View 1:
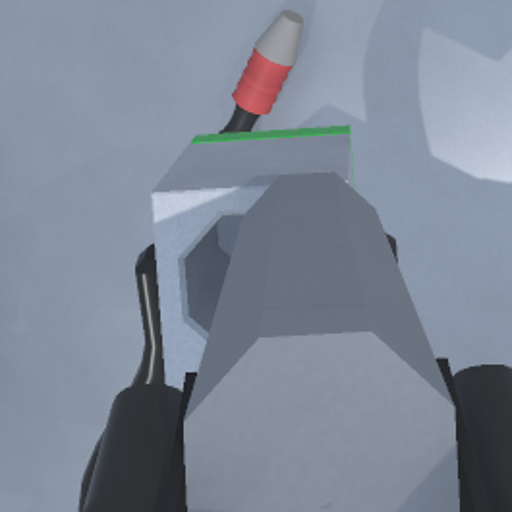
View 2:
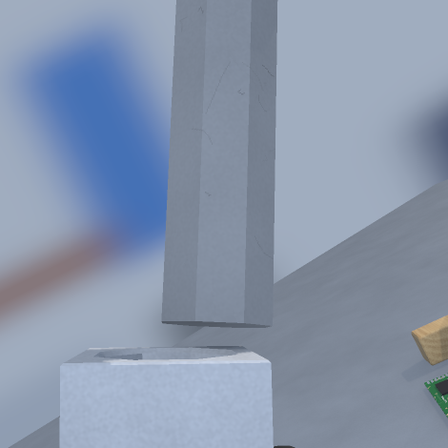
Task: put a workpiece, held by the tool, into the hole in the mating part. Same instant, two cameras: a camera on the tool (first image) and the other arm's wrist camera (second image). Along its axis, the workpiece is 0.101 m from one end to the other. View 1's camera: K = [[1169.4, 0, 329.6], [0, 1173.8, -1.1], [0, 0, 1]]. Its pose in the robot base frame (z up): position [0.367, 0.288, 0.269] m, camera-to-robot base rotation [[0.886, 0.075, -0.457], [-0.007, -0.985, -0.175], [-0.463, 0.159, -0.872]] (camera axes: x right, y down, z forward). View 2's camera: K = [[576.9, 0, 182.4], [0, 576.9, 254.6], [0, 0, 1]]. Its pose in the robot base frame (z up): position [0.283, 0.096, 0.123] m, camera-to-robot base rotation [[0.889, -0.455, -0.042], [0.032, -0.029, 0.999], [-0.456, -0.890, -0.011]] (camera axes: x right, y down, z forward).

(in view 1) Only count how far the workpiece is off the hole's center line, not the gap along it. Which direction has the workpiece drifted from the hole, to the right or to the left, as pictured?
It has drifted to the right.
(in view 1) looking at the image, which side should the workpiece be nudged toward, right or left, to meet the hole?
left
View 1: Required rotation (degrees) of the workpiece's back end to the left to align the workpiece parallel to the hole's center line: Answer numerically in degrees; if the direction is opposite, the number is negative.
2
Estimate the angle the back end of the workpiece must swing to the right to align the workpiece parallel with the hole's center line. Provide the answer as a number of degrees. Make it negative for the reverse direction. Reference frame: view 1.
-2
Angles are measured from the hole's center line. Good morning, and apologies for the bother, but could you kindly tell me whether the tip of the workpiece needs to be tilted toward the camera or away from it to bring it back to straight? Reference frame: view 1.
Toward
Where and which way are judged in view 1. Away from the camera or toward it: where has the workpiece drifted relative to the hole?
Toward it
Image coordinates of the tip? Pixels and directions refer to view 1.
[310, 239]
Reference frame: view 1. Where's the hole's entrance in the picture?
[256, 284]
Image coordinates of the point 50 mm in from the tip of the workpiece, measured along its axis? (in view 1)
[314, 315]
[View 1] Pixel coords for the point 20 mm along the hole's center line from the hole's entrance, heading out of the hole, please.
[244, 324]
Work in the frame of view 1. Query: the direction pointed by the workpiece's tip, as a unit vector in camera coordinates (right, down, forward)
[-0.03, 0.02, 1.00]
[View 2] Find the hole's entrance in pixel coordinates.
[166, 353]
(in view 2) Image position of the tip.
[215, 324]
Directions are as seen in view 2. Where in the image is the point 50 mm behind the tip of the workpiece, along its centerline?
[222, 96]
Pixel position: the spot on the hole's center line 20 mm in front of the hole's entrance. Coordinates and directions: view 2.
[165, 248]
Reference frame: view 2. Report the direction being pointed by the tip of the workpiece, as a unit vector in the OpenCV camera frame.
[-0.04, 0.99, -0.16]
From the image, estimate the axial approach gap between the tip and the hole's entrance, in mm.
5.0 mm
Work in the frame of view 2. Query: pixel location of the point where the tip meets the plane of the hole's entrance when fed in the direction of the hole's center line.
[215, 348]
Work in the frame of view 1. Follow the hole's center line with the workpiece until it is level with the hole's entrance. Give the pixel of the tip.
[311, 232]
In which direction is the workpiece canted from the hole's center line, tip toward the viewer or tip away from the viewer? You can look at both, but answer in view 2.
Toward
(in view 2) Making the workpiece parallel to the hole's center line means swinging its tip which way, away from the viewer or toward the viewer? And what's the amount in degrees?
Away, 5 degrees
